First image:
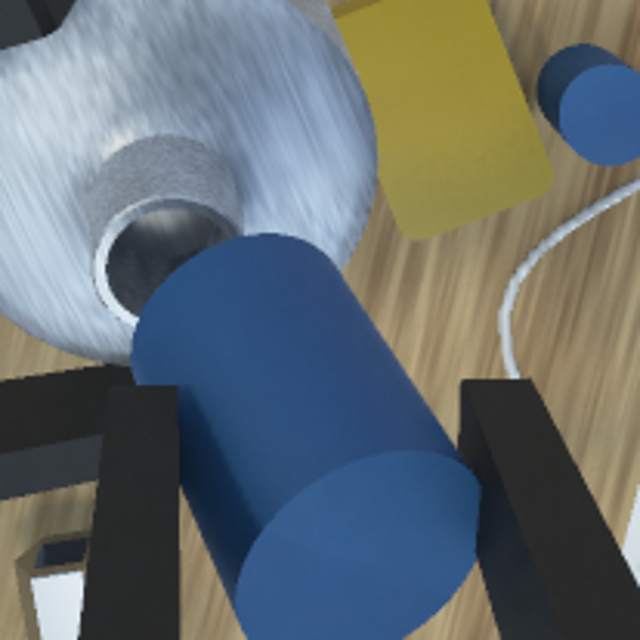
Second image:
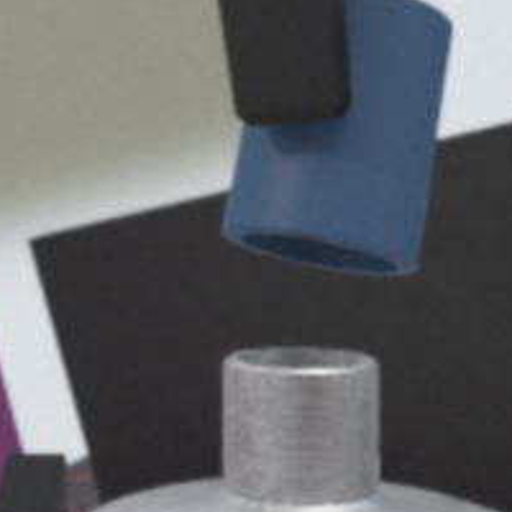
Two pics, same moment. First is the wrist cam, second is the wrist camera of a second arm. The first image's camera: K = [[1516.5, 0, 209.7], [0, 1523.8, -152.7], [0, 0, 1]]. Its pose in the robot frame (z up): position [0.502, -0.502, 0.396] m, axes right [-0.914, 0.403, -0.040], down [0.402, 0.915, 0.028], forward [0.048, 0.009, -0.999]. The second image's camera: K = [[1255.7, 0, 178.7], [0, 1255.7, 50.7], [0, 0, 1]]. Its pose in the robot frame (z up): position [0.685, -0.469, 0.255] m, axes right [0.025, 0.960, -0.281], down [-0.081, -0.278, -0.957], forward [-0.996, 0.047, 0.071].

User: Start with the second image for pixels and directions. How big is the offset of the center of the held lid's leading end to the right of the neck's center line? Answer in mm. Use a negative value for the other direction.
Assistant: 2.2
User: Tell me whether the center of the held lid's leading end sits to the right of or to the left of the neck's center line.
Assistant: Right
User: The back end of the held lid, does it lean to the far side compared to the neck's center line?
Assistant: Yes
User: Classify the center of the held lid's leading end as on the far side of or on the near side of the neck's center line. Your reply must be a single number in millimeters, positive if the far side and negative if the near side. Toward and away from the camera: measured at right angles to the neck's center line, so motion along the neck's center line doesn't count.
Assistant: 6.2
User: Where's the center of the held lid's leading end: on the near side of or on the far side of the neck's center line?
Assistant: Far side
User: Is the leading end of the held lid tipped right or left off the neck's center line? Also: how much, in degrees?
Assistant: Left, 10 degrees
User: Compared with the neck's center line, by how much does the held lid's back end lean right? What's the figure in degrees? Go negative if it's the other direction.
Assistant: 10
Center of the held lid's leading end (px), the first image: (239, 328)
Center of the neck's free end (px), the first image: (170, 267)
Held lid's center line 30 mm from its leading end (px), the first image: (357, 547)
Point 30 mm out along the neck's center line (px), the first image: (190, 441)
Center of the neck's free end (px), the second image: (300, 358)
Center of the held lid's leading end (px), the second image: (317, 253)
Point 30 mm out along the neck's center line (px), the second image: (298, 105)
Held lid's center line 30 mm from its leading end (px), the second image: (357, 27)
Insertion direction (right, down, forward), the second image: [0.00, 1.00, -0.09]
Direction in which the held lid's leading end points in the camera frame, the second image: [-0.20, 0.94, -0.28]
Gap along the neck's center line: 11.9 mm
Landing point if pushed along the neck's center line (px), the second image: (318, 351)
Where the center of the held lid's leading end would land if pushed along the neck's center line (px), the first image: (228, 267)
